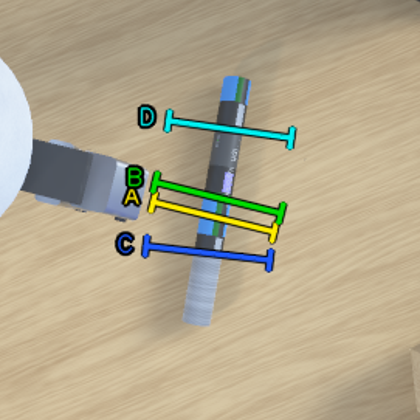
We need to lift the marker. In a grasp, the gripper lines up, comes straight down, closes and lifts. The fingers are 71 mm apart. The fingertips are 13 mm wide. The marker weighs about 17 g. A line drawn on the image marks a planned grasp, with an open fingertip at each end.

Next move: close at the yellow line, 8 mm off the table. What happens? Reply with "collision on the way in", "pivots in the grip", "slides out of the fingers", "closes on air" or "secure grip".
secure grip
